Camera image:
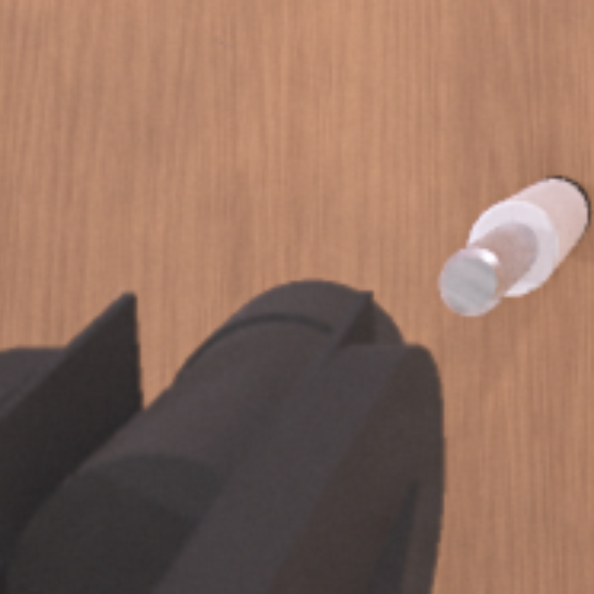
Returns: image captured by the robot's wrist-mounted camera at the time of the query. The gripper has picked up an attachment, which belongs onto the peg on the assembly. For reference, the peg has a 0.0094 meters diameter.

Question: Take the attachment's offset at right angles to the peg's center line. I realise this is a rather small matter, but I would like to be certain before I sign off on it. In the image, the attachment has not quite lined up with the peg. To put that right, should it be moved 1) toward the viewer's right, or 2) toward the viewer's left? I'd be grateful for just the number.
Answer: 1
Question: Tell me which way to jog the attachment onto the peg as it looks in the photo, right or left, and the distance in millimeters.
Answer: Right, 2.4 millimeters
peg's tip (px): (470, 283)
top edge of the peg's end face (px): (471, 256)
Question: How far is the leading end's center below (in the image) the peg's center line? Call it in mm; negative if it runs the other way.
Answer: -0.9
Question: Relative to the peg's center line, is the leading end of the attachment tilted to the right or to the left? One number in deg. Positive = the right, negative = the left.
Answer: -1
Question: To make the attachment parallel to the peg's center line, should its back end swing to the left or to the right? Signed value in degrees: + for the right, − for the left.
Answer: -1
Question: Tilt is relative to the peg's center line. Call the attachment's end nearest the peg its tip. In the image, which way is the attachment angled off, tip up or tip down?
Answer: Tip up
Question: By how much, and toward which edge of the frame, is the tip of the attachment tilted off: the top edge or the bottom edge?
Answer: 9° toward the top edge
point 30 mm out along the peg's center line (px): (424, 320)
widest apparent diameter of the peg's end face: 54 px
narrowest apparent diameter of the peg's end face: 50 px
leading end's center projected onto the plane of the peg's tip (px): (453, 276)
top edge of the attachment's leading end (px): (313, 278)
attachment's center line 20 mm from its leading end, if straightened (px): (222, 446)
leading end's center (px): (309, 382)
